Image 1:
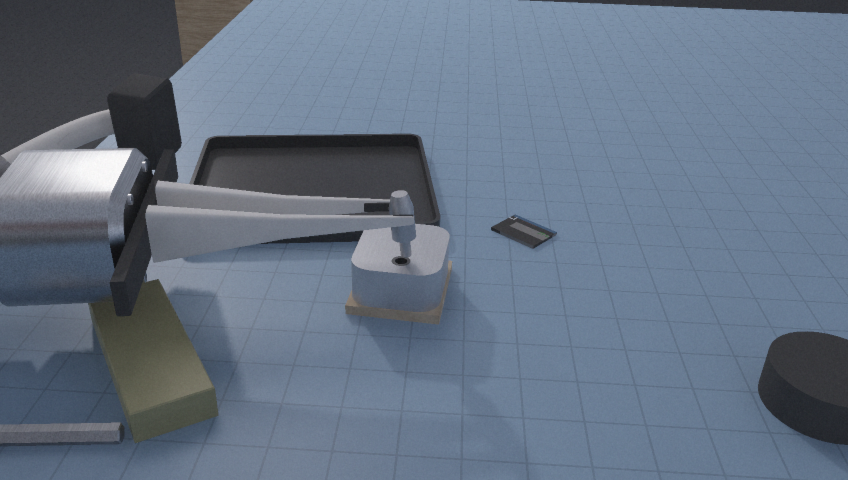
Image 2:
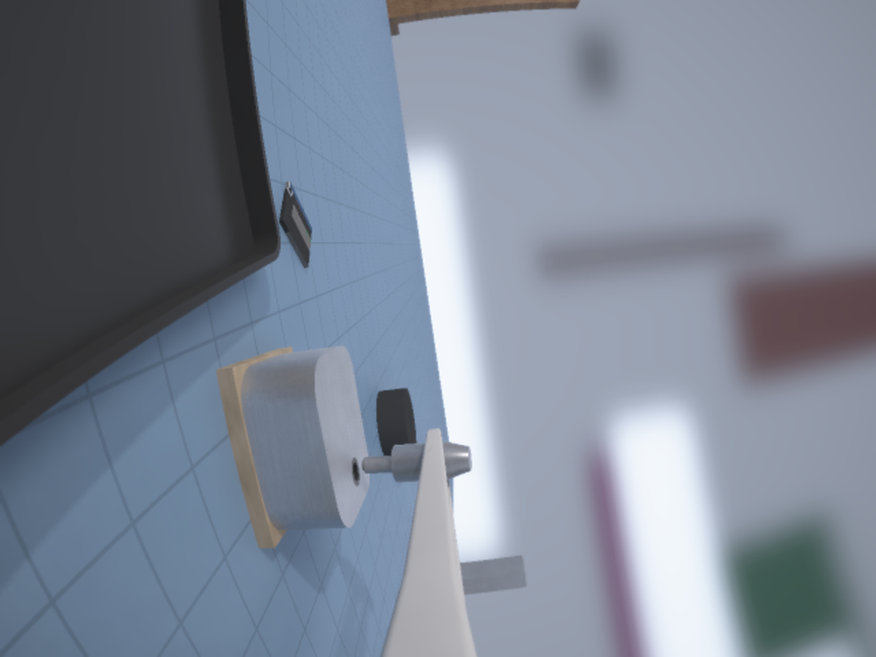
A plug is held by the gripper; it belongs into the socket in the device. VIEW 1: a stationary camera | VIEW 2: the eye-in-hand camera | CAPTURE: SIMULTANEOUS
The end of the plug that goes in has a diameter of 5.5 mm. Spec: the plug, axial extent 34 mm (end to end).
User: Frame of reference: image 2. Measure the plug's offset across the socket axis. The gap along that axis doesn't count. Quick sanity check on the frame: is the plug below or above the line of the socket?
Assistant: Above
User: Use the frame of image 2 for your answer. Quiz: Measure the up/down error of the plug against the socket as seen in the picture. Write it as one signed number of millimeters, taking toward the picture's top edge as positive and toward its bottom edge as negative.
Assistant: +1.9 mm
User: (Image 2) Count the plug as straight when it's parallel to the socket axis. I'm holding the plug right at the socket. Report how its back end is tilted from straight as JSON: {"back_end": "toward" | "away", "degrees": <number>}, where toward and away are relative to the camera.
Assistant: {"back_end": "toward", "degrees": 6}
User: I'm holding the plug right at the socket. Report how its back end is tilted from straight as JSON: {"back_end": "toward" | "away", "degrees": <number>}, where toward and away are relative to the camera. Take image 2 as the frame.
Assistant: {"back_end": "toward", "degrees": 6}
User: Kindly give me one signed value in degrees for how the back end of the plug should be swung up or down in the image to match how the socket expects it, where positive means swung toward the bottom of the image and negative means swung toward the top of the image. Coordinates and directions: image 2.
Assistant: -2°
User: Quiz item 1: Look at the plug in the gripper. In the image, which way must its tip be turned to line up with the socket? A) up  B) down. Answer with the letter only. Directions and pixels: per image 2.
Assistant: B
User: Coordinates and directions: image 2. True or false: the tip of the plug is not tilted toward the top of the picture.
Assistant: False
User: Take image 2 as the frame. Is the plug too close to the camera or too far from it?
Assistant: Too far
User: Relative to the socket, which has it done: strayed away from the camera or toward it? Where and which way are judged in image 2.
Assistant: away
